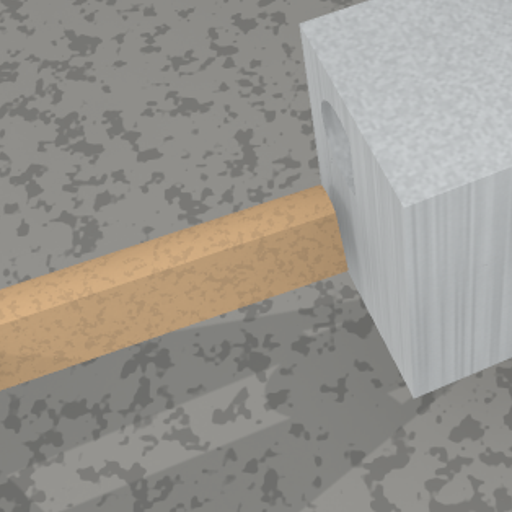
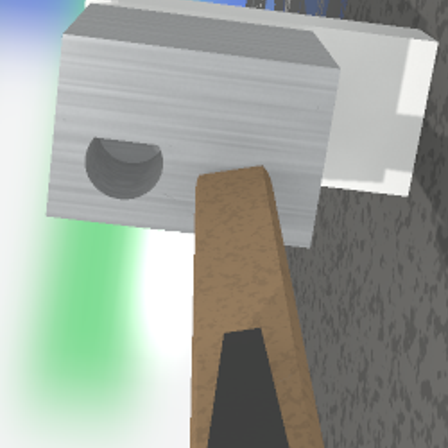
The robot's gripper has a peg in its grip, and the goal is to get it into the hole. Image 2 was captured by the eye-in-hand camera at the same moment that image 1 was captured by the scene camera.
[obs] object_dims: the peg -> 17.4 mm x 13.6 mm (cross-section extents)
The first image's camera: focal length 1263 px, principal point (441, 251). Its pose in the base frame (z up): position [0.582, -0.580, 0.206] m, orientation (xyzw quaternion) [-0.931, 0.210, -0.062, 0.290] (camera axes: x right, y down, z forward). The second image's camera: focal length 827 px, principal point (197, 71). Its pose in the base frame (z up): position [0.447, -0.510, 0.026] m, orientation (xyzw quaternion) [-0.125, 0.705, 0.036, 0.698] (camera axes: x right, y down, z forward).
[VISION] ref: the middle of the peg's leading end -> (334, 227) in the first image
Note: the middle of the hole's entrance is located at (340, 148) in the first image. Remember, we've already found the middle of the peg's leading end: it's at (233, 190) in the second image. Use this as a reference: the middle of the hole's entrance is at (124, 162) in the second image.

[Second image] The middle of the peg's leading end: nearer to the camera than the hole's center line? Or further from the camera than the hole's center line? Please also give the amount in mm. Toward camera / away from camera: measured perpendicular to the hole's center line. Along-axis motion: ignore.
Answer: 3.7 mm further

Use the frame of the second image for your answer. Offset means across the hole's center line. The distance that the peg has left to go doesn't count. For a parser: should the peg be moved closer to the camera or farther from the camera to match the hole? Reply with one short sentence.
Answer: It should be moved closer to the camera.

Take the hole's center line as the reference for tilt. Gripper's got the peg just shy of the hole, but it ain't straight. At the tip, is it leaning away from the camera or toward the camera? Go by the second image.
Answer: Toward

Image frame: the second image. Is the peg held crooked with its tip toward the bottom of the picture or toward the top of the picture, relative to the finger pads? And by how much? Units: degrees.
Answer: 3° up

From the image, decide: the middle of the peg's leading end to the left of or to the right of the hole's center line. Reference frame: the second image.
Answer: Right

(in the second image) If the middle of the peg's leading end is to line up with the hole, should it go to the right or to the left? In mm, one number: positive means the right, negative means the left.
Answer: -25.2

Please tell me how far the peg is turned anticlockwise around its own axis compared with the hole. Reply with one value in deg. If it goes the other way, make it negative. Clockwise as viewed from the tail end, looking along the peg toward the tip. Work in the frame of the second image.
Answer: 17

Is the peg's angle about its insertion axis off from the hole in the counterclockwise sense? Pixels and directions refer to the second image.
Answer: Yes.
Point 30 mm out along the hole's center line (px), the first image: (176, 208)
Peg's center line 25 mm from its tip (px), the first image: (208, 270)
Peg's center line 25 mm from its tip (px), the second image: (238, 242)
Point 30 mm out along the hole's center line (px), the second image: (109, 215)
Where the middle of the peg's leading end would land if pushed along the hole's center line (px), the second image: (233, 186)
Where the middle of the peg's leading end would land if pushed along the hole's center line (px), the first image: (345, 223)
